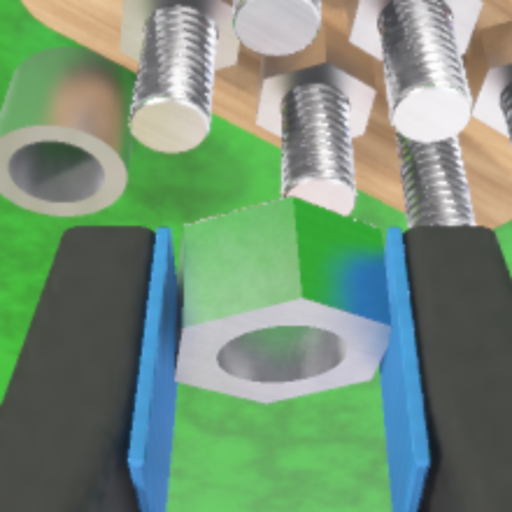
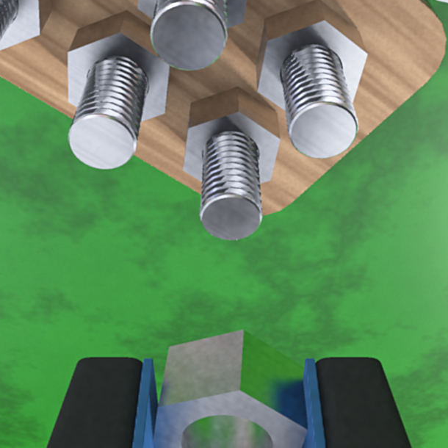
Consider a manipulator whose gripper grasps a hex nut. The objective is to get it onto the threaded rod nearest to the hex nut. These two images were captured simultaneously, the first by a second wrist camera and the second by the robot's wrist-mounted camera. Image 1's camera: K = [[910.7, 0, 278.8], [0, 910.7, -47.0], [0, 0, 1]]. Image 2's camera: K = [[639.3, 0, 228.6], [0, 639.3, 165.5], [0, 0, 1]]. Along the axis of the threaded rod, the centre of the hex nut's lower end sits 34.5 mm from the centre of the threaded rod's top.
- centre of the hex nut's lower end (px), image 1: [275, 253]
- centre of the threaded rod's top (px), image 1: [276, 25]
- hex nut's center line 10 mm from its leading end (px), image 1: [282, 353]
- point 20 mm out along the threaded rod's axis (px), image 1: [276, 143]
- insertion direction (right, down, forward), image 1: [0.00, -0.61, 0.79]
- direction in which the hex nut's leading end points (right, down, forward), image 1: [-0.07, -0.68, 0.73]
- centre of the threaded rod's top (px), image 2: [231, 219]
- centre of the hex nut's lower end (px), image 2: [231, 381]
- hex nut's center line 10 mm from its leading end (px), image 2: [226, 443]
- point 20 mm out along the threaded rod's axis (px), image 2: [231, 302]
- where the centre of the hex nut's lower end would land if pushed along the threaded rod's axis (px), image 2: [231, 219]
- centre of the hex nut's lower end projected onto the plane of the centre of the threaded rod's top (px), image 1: [276, 24]
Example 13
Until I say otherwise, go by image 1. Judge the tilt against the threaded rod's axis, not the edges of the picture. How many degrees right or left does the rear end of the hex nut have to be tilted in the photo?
4° left.
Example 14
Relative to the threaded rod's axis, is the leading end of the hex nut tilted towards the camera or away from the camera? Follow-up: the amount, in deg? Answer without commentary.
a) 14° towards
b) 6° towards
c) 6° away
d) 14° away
b
